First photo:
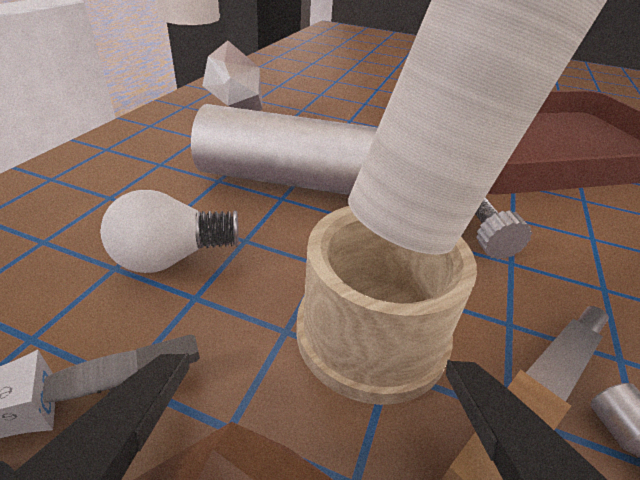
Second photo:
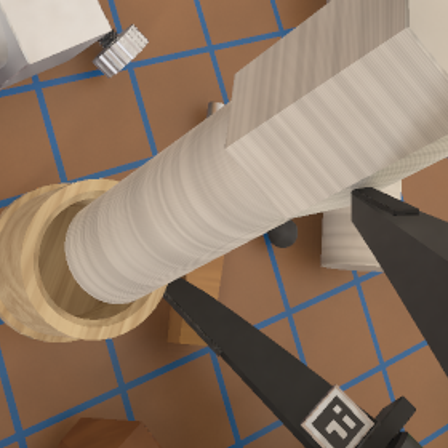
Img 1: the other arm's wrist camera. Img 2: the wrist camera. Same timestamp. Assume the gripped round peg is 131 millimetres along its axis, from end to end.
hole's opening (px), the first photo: (391, 250)
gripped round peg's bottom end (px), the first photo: (401, 218)
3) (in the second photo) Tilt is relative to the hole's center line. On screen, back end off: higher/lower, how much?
Higher, 13.9°
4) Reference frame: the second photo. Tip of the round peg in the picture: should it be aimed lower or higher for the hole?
higher
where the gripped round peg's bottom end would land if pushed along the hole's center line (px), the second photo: (101, 252)
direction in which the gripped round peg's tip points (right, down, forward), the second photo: [-0.61, 0.44, 0.66]
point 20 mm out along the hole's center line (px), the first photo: (405, 188)
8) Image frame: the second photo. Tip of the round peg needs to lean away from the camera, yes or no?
Yes
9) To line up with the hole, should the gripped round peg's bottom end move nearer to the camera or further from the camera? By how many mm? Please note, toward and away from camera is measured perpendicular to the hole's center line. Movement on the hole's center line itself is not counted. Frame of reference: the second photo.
nearer, 0.4 mm
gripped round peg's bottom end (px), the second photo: (114, 251)
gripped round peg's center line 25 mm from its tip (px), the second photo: (160, 222)
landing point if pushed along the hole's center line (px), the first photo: (394, 248)
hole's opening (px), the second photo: (100, 257)
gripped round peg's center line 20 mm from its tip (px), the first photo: (437, 148)
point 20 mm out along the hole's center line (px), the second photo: (126, 254)
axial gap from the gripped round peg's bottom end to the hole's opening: 10.1 mm
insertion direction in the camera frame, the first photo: [-0.07, 0.77, 0.63]
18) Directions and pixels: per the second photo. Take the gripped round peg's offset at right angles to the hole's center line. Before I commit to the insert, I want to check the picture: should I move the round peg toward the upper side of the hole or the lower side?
Move it toward the lower side in the picture.
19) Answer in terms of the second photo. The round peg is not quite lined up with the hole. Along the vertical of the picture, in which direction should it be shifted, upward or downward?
Downward
